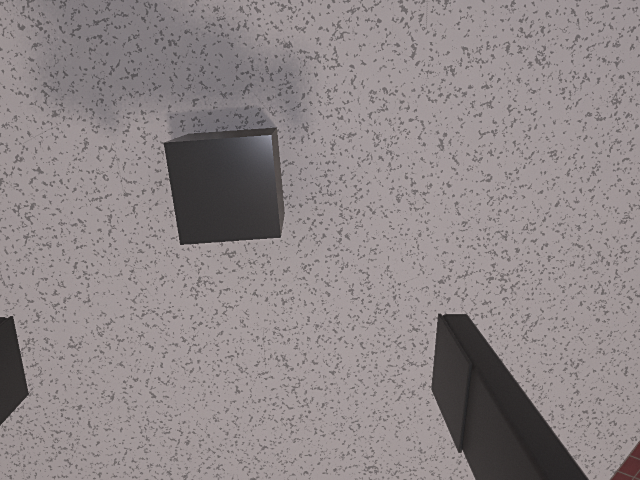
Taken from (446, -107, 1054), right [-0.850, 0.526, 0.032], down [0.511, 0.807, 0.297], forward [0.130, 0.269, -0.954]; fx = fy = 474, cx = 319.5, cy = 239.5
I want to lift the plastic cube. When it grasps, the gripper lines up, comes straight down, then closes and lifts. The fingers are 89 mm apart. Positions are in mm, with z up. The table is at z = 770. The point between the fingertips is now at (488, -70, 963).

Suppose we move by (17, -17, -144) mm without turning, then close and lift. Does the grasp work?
Yes.

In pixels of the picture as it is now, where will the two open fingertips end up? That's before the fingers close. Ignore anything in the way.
(136, 193) and (314, 193)

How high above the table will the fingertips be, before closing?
48 mm

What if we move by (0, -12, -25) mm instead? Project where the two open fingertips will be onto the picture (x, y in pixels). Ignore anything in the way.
(45, 271) and (389, 269)

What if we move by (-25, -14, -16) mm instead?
(101, 221) and (480, 221)
